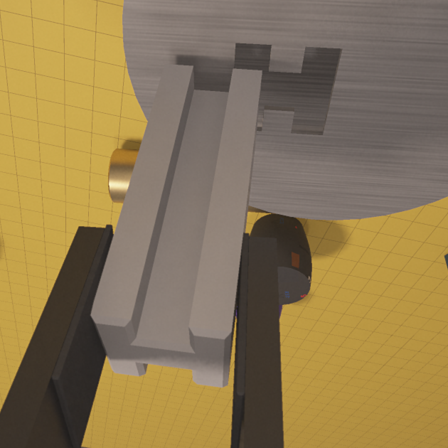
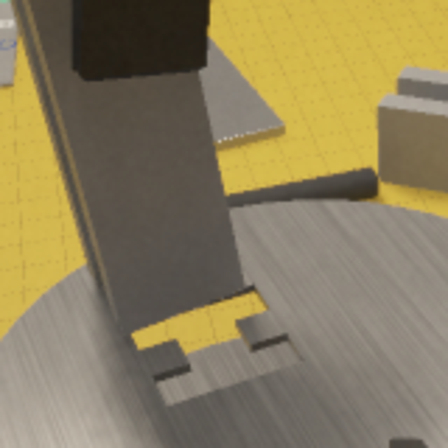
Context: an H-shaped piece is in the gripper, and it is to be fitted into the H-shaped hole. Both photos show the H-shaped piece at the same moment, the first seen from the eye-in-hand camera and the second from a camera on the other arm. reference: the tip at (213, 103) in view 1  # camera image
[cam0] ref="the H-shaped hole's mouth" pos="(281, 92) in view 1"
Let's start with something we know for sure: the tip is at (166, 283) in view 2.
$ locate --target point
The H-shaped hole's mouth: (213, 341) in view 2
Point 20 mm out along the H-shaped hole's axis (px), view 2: (205, 264)

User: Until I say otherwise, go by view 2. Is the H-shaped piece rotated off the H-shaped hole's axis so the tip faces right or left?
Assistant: Right

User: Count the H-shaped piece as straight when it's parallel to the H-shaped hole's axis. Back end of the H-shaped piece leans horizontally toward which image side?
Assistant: Left

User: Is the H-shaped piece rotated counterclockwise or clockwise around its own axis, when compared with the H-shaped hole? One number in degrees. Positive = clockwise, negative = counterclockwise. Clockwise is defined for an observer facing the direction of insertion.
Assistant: -1

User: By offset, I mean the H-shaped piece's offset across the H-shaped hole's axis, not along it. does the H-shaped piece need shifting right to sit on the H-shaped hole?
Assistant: yes

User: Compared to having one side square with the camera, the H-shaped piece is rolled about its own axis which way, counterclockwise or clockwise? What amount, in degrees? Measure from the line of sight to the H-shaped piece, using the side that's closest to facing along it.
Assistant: Counterclockwise, 10°
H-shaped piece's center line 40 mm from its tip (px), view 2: (127, 128)
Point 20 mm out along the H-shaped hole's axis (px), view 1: (282, 132)

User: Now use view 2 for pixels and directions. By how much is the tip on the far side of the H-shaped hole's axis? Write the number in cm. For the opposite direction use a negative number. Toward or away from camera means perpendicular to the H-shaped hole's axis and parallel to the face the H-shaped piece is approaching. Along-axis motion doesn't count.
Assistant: 1.87

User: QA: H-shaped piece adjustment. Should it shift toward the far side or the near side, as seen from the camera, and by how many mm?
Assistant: Near side, 18.7 mm
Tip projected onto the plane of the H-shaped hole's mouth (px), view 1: (214, 98)
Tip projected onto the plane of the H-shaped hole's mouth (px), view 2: (168, 294)

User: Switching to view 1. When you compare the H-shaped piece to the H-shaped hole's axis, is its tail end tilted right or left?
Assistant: Left

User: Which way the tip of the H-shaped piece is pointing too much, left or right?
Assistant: It points too much to the right.
